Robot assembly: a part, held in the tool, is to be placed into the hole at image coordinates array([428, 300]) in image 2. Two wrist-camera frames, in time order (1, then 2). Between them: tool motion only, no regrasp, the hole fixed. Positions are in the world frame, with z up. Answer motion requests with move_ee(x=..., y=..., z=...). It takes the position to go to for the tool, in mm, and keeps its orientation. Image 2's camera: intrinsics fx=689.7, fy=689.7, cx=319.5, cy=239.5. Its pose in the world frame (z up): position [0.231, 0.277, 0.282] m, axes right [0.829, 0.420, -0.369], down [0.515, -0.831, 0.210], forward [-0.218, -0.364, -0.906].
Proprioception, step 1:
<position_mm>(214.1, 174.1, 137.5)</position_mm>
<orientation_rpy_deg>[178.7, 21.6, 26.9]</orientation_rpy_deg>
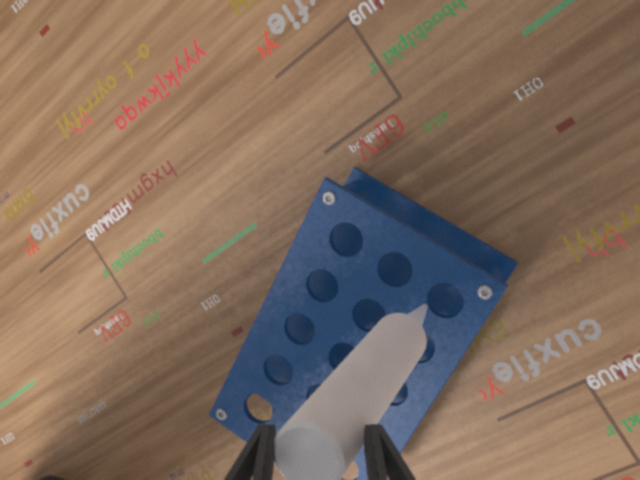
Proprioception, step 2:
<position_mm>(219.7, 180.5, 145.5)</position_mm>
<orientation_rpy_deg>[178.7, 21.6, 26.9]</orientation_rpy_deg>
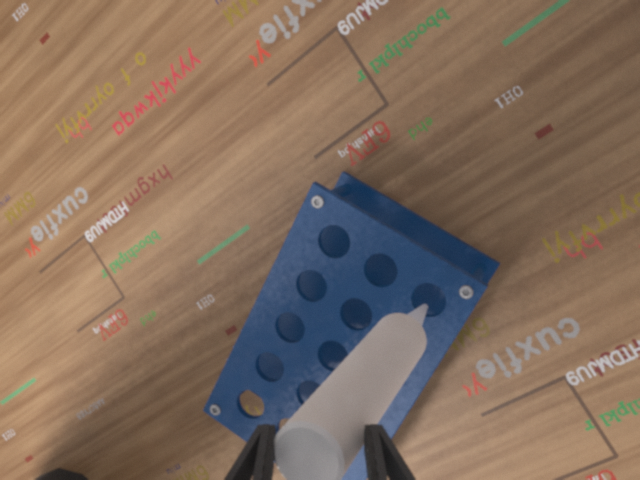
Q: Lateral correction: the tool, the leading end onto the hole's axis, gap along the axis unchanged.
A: move_ee(x=219.2, y=180.2, z=145.5)
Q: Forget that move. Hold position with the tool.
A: move_ee(x=219.7, y=180.5, z=145.5)
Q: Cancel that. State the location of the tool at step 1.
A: (214.1, 174.1, 137.5)
